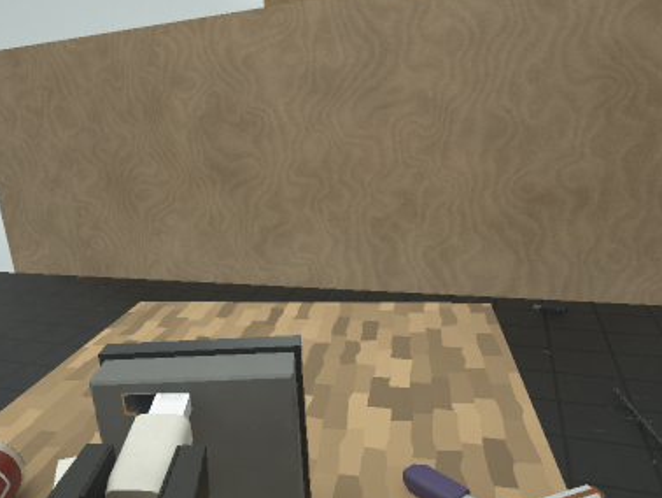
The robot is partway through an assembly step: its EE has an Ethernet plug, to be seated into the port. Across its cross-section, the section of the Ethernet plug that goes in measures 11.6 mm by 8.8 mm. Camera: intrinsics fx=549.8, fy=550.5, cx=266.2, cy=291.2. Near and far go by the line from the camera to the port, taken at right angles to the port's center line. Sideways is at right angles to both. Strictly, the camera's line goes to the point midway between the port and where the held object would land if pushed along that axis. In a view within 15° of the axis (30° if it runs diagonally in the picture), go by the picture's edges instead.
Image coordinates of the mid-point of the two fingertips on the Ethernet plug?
[148, 468]

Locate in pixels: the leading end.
[174, 401]

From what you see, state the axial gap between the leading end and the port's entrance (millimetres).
2.1

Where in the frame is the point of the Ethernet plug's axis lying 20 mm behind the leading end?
[159, 440]

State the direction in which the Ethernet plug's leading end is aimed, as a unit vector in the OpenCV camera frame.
[0.08, -0.45, 0.89]

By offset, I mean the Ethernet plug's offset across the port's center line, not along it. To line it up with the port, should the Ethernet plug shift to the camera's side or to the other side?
the other side

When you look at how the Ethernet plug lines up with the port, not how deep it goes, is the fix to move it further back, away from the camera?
Yes

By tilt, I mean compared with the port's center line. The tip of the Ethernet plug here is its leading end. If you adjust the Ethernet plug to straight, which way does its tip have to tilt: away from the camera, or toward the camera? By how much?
Away from the camera, 7 degrees

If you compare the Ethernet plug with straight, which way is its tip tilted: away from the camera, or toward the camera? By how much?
Toward the camera, 7 degrees

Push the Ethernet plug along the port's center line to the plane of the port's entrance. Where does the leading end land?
[175, 398]

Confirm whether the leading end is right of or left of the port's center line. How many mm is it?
9.8 mm right

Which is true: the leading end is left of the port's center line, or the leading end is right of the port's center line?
right

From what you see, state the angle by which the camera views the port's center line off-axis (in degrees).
34

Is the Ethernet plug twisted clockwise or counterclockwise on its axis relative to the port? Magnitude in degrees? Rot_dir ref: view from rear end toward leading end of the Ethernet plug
3° clockwise

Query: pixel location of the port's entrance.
[141, 403]

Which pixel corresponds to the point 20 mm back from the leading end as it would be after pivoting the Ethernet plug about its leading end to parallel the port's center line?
[159, 433]

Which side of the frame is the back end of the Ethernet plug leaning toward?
Right

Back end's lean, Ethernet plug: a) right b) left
a
